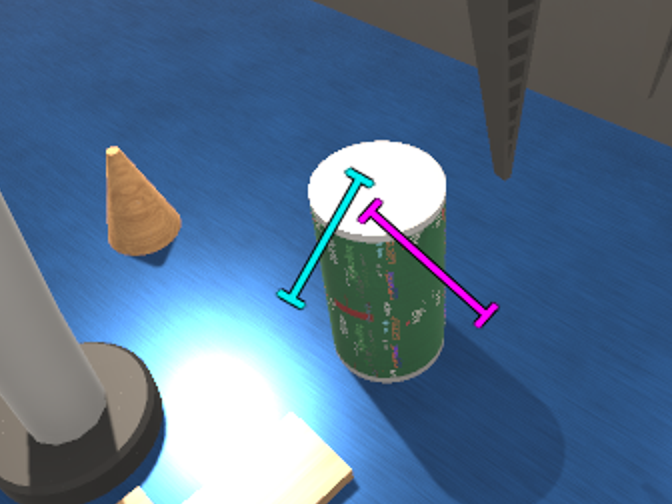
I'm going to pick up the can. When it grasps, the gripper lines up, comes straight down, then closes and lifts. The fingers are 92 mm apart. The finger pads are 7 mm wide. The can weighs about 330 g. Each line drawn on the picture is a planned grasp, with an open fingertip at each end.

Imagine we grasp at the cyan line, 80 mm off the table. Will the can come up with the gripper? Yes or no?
No
